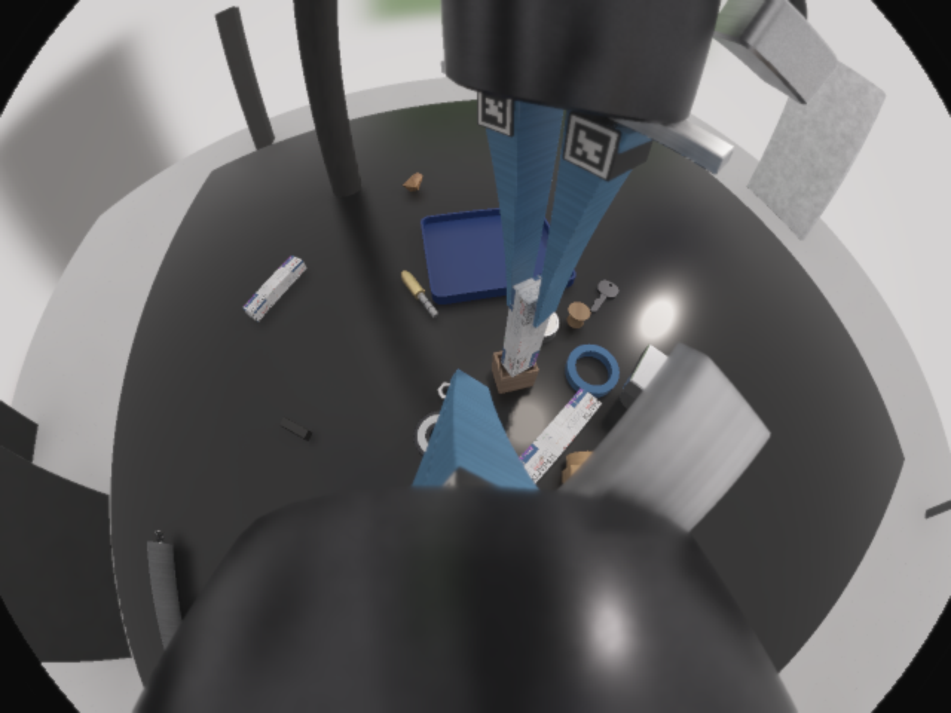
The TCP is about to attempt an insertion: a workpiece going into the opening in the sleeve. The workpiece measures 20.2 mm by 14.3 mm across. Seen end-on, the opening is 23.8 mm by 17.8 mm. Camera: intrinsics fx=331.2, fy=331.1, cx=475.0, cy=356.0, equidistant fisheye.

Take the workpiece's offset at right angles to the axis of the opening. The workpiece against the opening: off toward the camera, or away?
toward the camera
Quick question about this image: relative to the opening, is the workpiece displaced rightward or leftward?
It's displaced rightward.
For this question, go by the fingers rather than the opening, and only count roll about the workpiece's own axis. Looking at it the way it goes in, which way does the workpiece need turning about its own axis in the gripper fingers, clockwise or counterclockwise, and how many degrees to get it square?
12° counterclockwise
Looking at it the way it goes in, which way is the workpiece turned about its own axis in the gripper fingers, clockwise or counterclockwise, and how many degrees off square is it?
12° clockwise
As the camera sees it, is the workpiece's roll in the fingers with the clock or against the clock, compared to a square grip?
with the clock
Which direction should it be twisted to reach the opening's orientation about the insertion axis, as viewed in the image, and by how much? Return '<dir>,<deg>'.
clockwise,17
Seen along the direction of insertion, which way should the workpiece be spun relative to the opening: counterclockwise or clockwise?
It should be spun clockwise.
